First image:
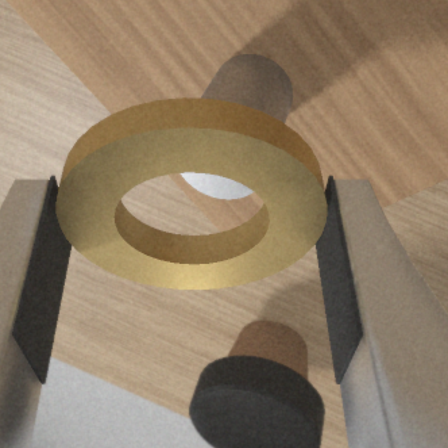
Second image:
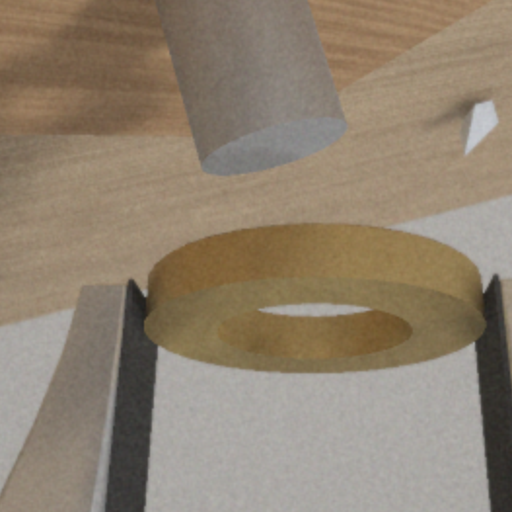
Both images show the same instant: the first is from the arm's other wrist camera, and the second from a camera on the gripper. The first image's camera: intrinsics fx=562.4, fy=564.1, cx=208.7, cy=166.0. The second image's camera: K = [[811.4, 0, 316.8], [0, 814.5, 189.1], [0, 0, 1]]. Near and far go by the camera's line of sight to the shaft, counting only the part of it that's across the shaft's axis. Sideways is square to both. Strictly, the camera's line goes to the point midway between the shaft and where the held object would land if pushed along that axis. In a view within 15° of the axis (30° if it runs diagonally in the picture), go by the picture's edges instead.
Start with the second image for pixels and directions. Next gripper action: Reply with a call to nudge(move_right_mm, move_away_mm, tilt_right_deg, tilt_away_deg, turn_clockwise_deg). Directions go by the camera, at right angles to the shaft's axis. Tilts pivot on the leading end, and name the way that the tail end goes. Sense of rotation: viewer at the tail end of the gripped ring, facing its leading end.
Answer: nudge(0.3, -5.3, 16, 15, 0)
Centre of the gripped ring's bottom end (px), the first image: x=192, y=193
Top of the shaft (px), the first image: x=219, y=159
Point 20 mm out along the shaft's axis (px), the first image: x=191, y=217
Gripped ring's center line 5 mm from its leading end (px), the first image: x=192, y=215
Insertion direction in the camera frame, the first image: [0.28, -0.54, 0.79]
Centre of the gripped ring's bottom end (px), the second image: x=314, y=287
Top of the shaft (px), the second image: x=275, y=148
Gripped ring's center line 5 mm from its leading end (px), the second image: x=314, y=322
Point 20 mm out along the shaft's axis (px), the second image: x=317, y=288
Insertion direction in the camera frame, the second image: [-0.29, -0.94, 0.20]
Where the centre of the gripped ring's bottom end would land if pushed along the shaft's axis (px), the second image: x=276, y=158
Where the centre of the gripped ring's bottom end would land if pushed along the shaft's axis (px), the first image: x=221, y=138
